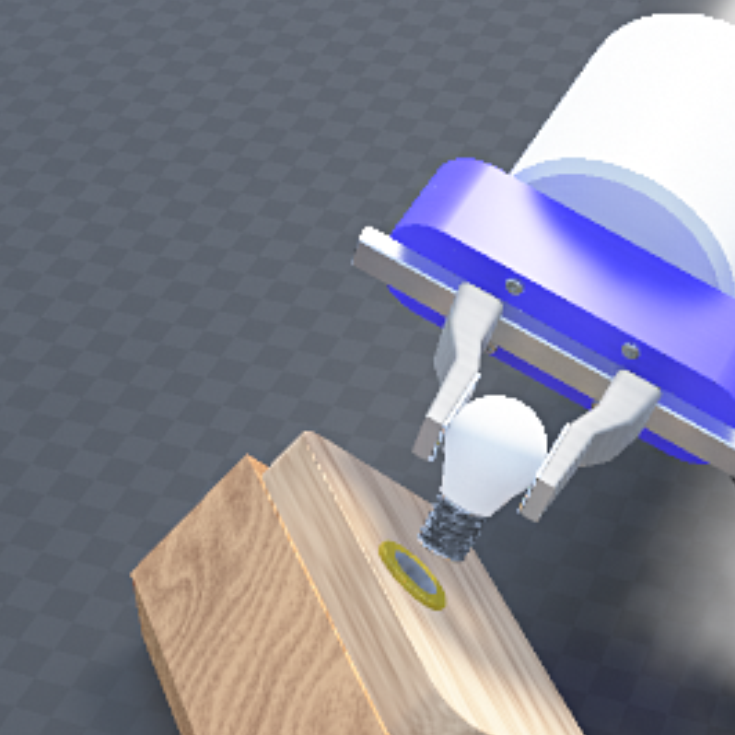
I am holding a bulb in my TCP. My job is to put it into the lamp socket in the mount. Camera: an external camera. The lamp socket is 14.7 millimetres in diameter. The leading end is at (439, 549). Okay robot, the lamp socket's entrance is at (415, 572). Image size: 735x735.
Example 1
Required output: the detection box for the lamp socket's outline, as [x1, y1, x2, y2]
[394, 551, 436, 594]
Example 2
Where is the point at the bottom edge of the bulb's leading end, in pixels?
(462, 562)
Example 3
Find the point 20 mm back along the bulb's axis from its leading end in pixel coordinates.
(476, 481)
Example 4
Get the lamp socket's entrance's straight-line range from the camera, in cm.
49.2 cm
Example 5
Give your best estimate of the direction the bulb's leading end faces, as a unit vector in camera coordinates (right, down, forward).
[-0.46, 0.85, 0.25]
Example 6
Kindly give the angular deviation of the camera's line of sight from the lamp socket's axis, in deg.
73.9
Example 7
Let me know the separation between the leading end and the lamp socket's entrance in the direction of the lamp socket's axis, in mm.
8.8
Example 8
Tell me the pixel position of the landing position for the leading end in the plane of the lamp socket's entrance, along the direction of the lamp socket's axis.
(415, 572)
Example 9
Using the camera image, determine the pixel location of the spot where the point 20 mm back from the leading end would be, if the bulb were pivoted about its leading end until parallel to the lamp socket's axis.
(495, 495)
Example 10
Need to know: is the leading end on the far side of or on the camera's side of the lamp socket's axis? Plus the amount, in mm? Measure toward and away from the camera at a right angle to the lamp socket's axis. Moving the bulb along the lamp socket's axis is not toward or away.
Can't tell exactly from this view: probably between 4.0 mm to the camera's side and 7.0 mm to the far side. A closer look or another angle would help.
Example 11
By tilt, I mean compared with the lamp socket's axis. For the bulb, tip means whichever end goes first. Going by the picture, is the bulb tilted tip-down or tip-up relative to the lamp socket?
tip-down
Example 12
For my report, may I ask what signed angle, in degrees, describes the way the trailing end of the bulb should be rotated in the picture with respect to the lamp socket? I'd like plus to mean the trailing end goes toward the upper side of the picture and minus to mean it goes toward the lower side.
-16.7°
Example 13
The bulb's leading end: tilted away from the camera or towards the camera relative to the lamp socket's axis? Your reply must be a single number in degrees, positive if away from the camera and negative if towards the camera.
1.1
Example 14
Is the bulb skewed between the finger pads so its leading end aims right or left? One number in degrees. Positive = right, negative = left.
0.0
